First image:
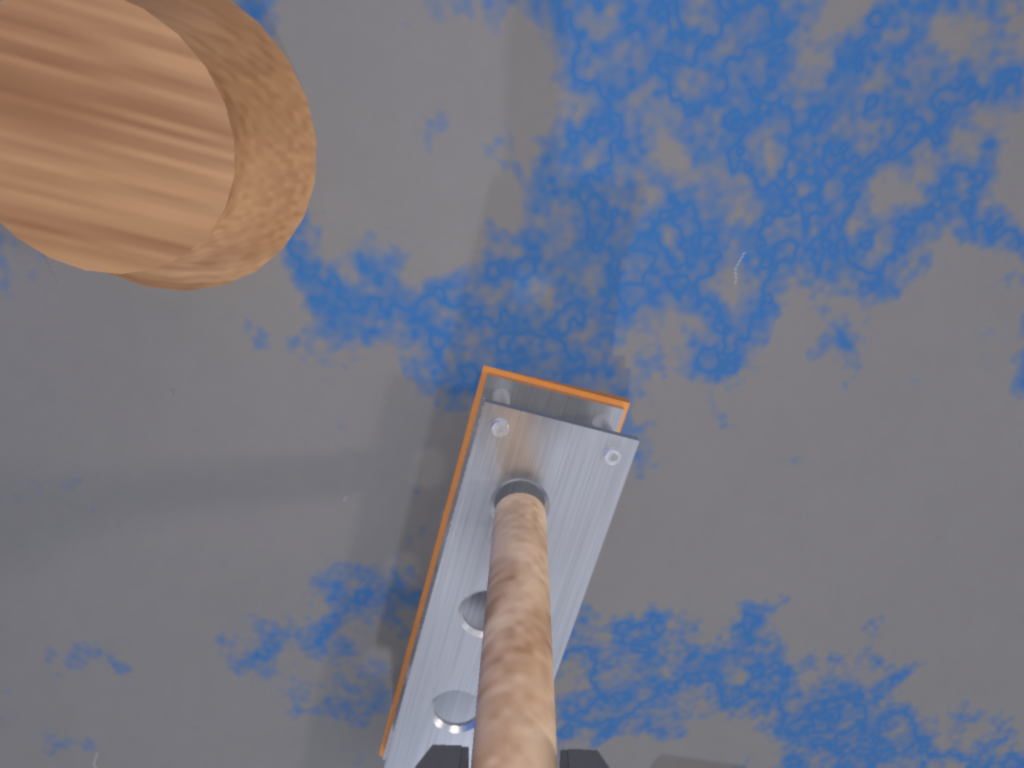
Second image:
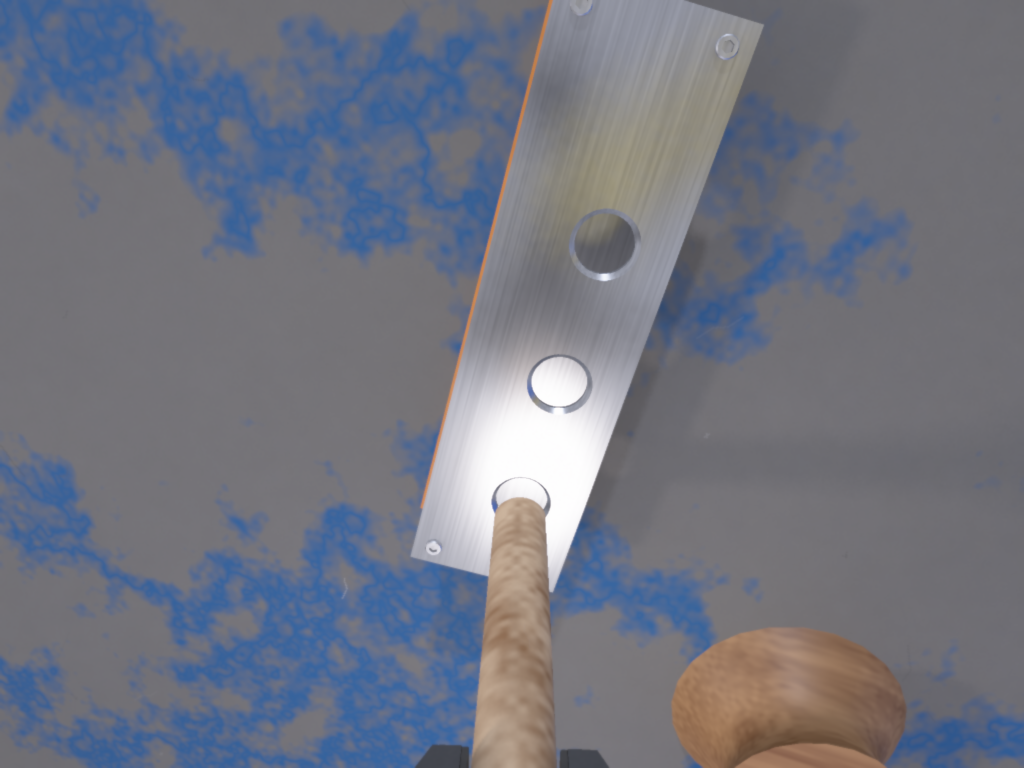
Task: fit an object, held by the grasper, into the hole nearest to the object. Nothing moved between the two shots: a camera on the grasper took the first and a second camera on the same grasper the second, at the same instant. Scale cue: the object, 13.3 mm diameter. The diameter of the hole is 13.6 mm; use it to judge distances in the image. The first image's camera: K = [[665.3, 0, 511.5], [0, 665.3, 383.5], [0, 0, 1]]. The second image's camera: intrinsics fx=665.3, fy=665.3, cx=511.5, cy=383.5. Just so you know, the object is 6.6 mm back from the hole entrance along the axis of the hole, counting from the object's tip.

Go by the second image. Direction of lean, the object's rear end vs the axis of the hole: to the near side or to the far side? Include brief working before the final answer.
If it were straight, the object would be seen about 35° from end-on
It's seen about 32° from end-on
Its rear end leans 35 - 32 = 3° to the near side, so its tip points to the far side
=> Near side
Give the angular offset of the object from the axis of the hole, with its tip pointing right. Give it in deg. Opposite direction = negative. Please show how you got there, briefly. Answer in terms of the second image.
Tip at (520, 519)
50 mm back along its center line: (516, 666)
If it were straight, that would be at (508, 675)
The difference has a component of 6.9 px right
At about 5.41 px/mm, that's 6.9 / 5.41 = 1.3 mm
Its rear end leans asin(1.3 / 50) = 1° that way, so its tip points left
=> -1
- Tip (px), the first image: (520, 515)
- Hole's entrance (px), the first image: (519, 505)
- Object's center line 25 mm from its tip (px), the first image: (518, 577)
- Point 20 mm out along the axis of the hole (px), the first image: (520, 547)
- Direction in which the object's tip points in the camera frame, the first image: [0.02, -0.35, 0.94]
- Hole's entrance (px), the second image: (521, 502)
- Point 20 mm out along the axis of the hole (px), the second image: (517, 549)
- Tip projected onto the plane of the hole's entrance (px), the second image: (521, 505)
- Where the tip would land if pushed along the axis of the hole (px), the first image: (519, 503)
